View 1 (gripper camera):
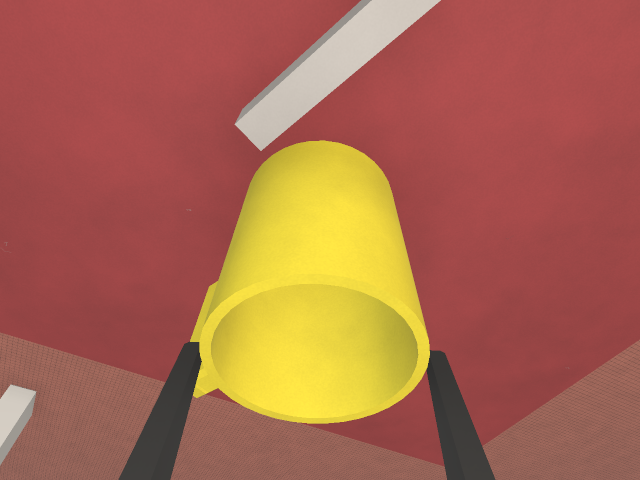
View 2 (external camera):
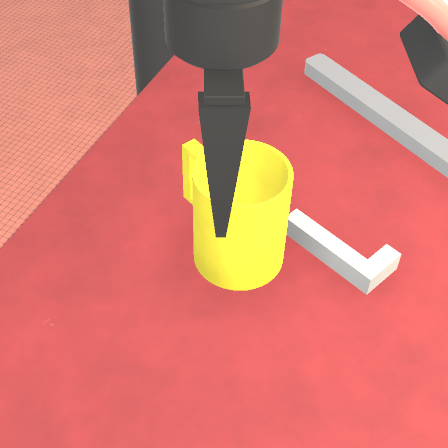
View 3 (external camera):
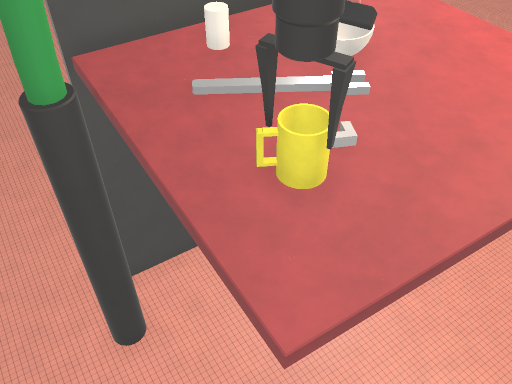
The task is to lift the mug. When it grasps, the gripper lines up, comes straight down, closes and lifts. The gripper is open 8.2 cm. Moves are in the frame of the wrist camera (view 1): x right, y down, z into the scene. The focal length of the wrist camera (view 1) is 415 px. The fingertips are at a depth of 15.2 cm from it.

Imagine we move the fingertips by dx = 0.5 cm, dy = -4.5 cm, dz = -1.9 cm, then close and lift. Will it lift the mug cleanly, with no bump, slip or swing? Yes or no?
No

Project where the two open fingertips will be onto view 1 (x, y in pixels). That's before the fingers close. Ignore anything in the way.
[201, 222] and [456, 231]

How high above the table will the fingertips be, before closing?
6.1 cm
